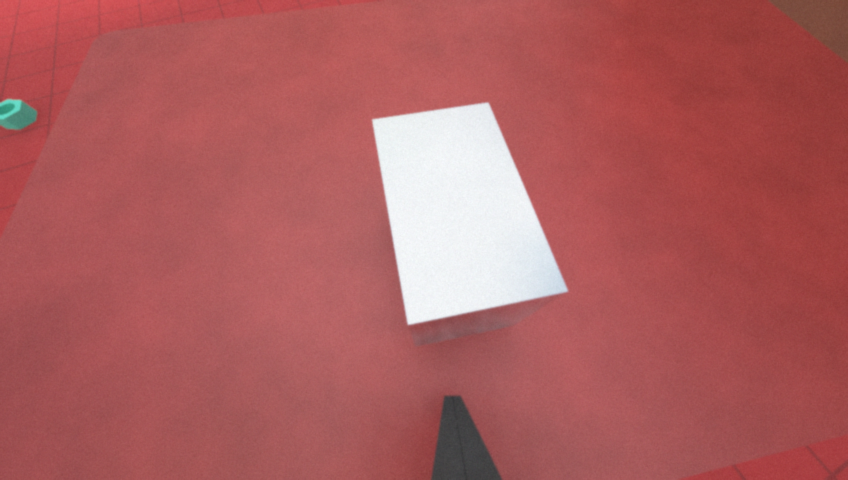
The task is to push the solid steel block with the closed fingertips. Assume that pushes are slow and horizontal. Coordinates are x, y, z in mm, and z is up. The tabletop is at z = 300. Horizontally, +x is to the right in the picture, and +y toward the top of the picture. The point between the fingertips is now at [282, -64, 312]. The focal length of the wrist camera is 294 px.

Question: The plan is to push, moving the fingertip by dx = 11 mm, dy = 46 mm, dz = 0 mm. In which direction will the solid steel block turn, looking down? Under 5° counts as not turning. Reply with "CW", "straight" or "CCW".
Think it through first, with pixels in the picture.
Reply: The push goes from [452, 401] to [469, 300].
In the picture, it goes mostly up.
The center of mass is at [449, 232]. Projected to the push's height, it's at [446, 250].
The push's line passes right of the center of mass.
Pushing up, right of the center of mass, turns it counterclockwise.
Answer: CCW

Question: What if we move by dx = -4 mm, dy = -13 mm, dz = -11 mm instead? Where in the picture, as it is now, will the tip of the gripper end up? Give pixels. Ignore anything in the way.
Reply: [441, 431]

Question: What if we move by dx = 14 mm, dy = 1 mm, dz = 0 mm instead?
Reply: [482, 399]

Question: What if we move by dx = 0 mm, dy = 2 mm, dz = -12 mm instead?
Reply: [450, 395]

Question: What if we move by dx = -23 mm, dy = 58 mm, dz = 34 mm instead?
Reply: [399, 253]

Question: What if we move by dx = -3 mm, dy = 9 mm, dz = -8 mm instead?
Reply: [444, 379]
